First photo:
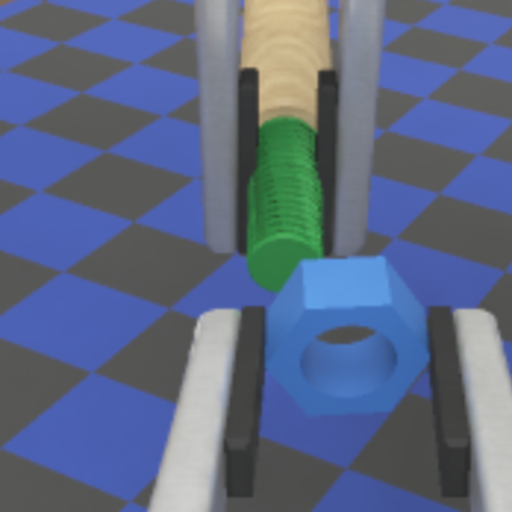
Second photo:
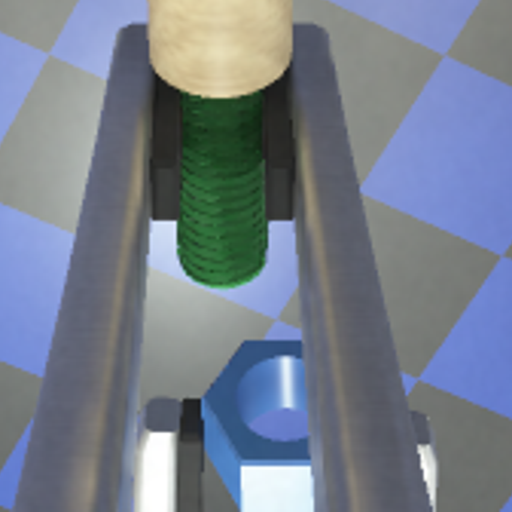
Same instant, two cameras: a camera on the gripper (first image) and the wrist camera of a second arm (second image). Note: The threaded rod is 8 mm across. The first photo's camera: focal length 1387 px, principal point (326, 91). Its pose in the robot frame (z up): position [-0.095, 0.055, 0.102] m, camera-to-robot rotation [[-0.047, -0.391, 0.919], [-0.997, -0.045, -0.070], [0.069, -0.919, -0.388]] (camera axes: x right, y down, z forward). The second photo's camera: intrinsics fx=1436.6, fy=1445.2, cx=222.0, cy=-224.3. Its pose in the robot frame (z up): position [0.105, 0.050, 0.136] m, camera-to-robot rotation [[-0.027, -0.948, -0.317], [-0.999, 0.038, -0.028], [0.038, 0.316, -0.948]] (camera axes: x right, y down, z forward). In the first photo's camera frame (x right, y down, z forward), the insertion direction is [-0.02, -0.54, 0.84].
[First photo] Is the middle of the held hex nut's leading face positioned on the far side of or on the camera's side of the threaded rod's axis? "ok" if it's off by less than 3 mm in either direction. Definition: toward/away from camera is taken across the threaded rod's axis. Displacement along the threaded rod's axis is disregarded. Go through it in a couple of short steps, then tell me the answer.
The first photo: leading end at (343, 310), threaded rod at (285, 266)
The second photo: leading end at (284, 397), threaded rod at (222, 255)
Let g be the gap along the axis, d the offset away from the first photo's camera, and s the offset to the right in the first photo
s ≈ 5.5 mm
In the first photo it looks 4.0 mm out along the axis: 0.64 g + 0.77 d - 0.02 s = 4.0
In the second photo it looks 11.7 mm out along the axis: 0.69 g - 0.73 d + 0.04 s = 11.7
Solving: g = 11.9 mm, d = -4.5 mm
Final answer: Camera's side

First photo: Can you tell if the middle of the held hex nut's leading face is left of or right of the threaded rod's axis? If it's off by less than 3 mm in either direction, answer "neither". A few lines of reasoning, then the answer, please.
Leading end at (343, 310), threaded rod at (285, 266)
Gap along the axis ≈ 11.9 mm
Pushed straight on, it lands at (339, 229)
Its miss has a component of 54.9 px right
Scale that way ≈ 9.96 px/mm
Offset = 54.9 / 9.96 = 5.5 mm
Final answer: Right

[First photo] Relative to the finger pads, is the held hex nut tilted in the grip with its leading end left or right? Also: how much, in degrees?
4° left

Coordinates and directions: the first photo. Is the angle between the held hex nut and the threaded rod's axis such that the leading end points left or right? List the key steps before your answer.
Leading end at (343, 310)
10 mm back along its center line: (351, 388)
If it were straight, that would be at (347, 388)
The difference has a component of 4.7 px right
At about 11.59 px/mm, that's 4.7 / 11.59 = 0.4 mm
Its rear end leans asin(0.4 / 10) = 2° that way, so its leading end points left
Final answer: Left

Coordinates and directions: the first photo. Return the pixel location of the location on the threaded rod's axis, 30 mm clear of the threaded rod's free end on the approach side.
(284, 500)

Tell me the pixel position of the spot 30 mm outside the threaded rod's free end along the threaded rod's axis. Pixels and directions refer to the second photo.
(225, 482)

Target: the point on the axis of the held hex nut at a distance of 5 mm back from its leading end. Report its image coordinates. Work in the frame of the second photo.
(286, 436)

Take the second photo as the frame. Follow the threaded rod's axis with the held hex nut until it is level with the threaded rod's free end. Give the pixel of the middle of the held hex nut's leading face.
(286, 300)

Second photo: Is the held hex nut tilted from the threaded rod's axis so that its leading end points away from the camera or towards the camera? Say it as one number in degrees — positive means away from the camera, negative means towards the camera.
0

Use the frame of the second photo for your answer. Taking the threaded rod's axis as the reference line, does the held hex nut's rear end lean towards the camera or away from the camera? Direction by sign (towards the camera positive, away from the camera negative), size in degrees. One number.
0
